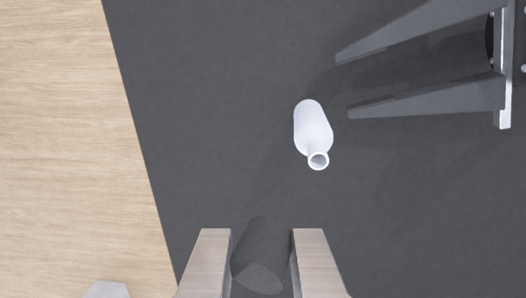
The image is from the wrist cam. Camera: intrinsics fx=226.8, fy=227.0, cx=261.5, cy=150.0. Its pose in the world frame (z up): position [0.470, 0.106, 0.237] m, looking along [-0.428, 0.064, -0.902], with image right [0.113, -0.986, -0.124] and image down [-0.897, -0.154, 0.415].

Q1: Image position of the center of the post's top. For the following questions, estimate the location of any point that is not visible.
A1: (318, 161)
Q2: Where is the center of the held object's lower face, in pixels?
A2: (270, 232)
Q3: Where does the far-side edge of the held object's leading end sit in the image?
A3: (273, 247)
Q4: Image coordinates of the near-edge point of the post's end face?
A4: (318, 152)
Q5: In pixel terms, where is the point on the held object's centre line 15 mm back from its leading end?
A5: (255, 274)
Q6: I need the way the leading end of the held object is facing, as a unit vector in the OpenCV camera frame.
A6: [0.33, -0.54, 0.77]
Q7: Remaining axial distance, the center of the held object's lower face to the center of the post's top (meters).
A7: 0.067 m
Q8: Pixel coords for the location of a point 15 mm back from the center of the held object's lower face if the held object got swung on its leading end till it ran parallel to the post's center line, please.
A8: (265, 271)
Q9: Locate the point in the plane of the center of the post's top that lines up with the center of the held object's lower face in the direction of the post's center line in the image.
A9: (280, 151)
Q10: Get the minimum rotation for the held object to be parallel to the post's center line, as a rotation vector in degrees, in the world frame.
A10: [11, 11, 0]
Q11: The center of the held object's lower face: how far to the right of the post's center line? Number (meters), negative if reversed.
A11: -0.023
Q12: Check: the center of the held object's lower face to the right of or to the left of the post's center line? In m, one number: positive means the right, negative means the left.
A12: -0.023
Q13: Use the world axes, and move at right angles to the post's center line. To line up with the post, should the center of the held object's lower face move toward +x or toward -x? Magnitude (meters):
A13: -x, 0.002 m
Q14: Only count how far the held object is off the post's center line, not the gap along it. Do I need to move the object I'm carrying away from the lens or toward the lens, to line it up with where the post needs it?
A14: I need to move it away from the lens.
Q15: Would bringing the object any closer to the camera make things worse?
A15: Yes
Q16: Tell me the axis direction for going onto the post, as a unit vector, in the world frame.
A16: [0.00, 0.00, -1.00]
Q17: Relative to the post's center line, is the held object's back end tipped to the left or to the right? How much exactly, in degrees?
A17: Left, 13 degrees
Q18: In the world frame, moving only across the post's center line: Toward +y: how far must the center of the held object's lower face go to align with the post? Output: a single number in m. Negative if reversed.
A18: -0.024
